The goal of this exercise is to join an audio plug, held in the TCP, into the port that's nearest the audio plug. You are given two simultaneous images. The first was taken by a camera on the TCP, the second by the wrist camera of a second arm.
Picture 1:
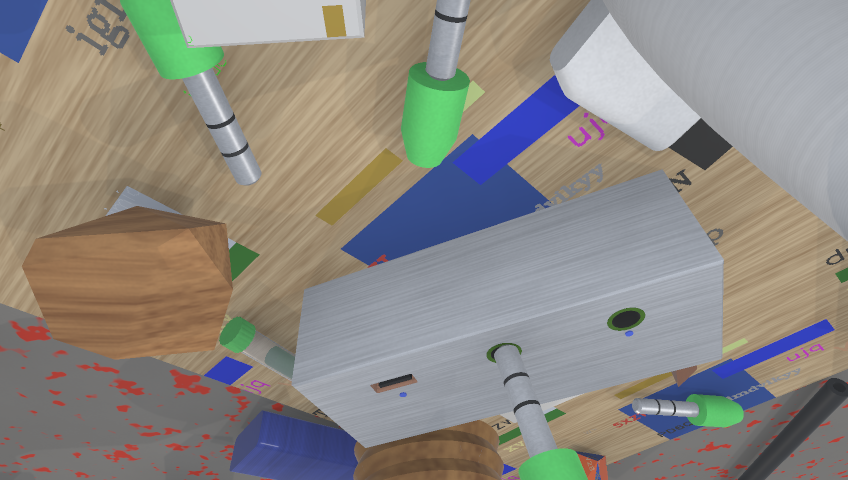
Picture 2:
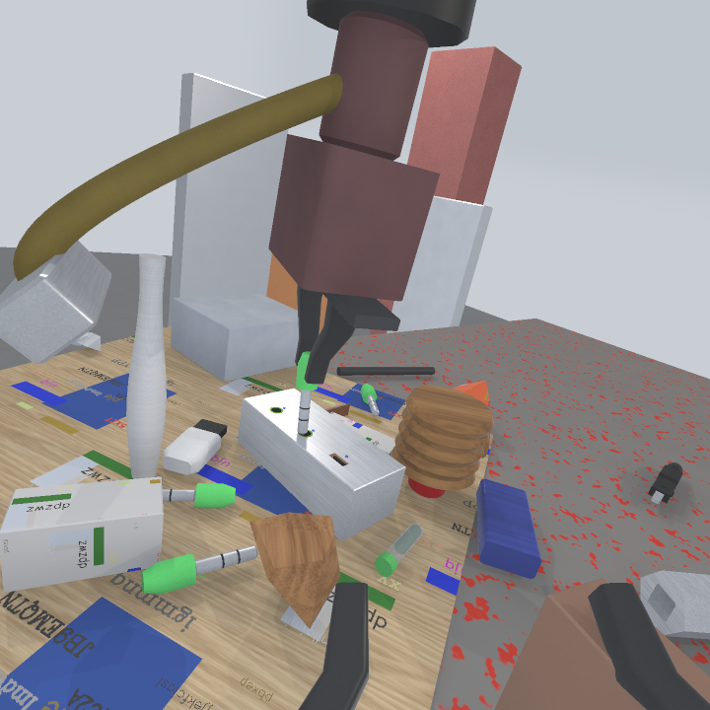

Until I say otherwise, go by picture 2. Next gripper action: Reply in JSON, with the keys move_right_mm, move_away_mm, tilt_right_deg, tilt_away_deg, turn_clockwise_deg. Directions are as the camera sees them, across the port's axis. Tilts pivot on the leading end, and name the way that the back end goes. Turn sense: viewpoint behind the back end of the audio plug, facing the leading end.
{"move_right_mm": 2.0, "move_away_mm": 0.9, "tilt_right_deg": 4, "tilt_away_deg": -6, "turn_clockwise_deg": 0}
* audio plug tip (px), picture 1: (504,349)
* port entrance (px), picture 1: (504,353)
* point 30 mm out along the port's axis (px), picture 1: (528,470)
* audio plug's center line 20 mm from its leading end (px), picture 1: (531,421)
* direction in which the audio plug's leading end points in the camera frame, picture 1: [-0.19, -0.66, 0.73]
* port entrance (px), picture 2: (305,433)
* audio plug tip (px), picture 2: (302,432)
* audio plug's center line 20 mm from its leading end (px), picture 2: (305,402)
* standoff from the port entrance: 0.0 cm
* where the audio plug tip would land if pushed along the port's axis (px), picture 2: (302,433)
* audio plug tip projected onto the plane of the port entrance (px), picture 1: (504,348)
